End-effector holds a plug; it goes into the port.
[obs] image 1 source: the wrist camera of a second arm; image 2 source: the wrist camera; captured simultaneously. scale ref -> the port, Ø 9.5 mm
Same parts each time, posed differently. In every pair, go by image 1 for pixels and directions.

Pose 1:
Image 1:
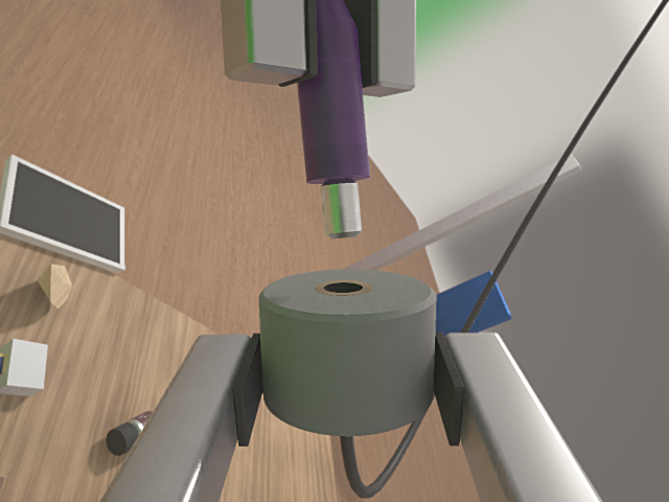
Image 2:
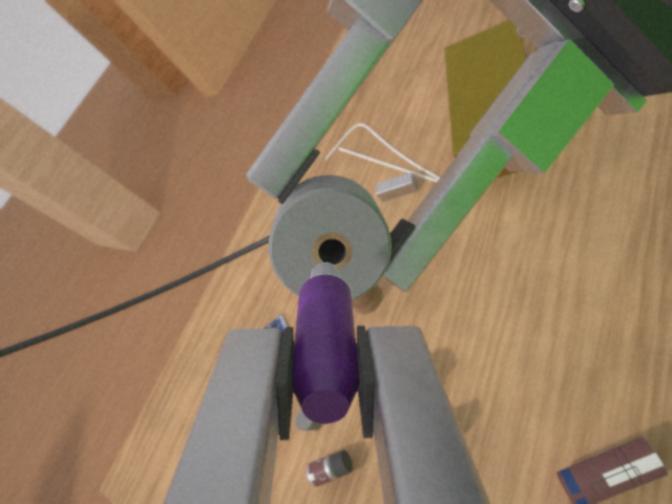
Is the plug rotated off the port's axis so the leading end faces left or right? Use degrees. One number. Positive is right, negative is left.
+4.7
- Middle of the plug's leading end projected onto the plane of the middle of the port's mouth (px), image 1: (344, 283)
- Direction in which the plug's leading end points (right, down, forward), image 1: [0.09, 0.99, 0.06]

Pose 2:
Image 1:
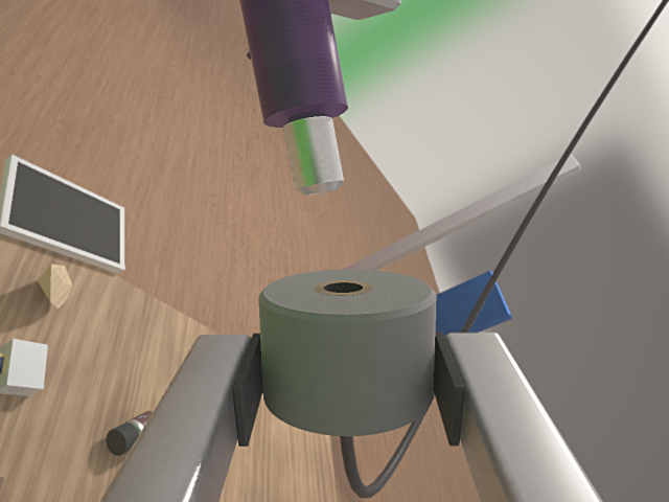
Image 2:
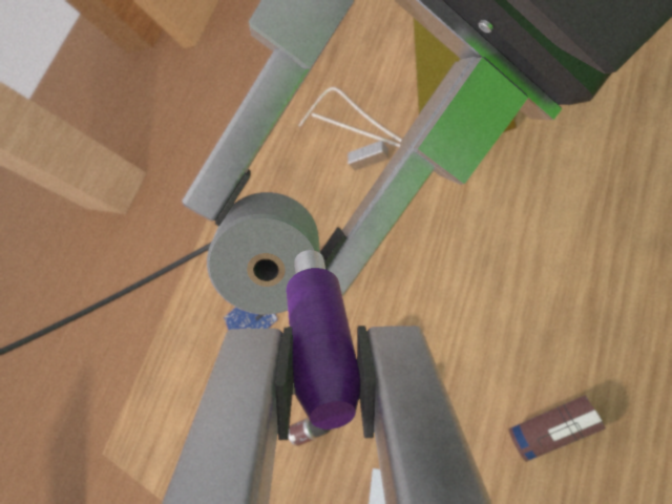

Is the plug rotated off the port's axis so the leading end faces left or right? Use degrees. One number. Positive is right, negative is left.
+9.9
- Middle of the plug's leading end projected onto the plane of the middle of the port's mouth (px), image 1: (323, 318)
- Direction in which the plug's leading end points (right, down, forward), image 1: [0.19, 0.98, 0.08]

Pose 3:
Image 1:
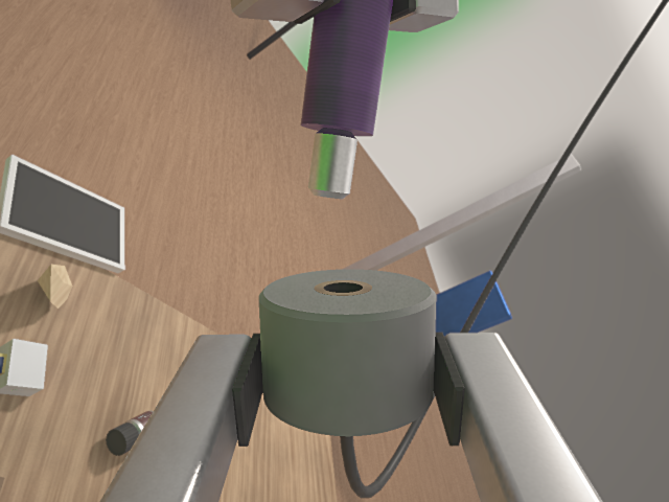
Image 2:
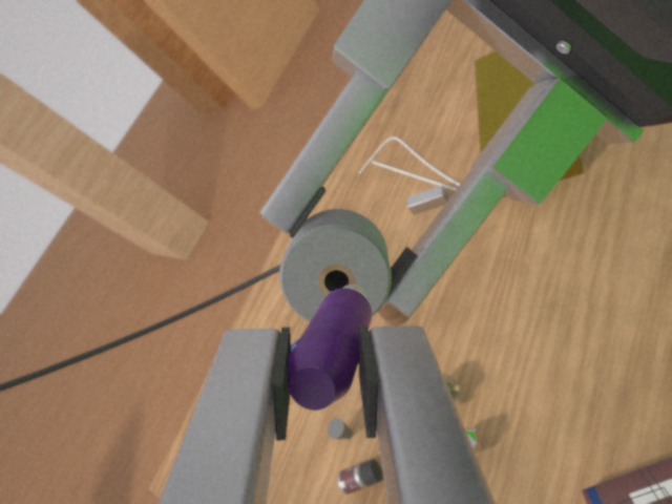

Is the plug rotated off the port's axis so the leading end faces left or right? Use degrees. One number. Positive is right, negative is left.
-8.6
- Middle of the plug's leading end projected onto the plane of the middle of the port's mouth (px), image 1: (329, 296)
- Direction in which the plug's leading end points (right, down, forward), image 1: [-0.14, 0.98, 0.16]
